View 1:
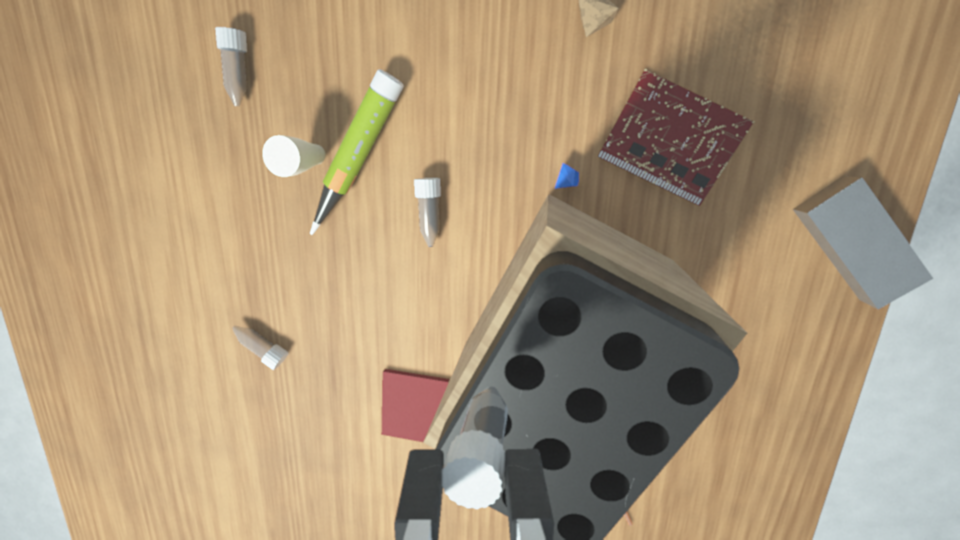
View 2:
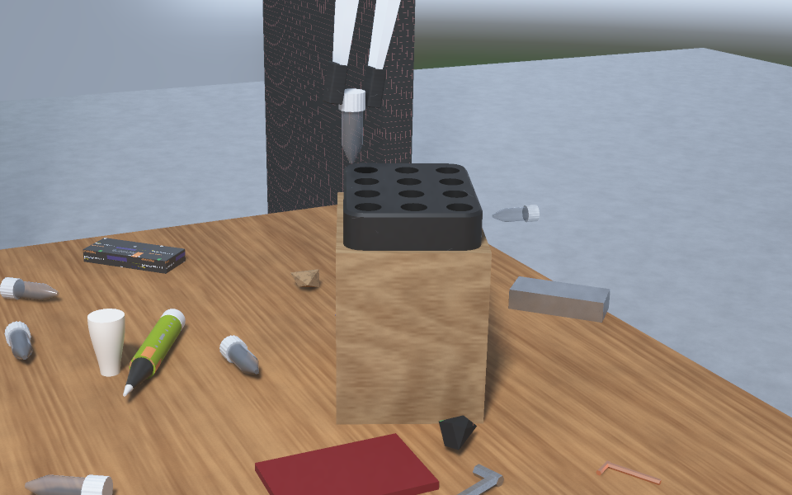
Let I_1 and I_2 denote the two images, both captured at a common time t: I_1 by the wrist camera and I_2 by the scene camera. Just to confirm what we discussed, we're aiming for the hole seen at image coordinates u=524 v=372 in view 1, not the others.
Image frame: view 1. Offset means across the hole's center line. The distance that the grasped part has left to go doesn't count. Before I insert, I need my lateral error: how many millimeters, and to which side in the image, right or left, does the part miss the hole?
10.5 mm, left
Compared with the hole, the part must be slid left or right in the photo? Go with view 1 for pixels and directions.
Right
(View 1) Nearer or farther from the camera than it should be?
farther
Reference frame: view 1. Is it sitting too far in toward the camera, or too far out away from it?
Too far out away from it
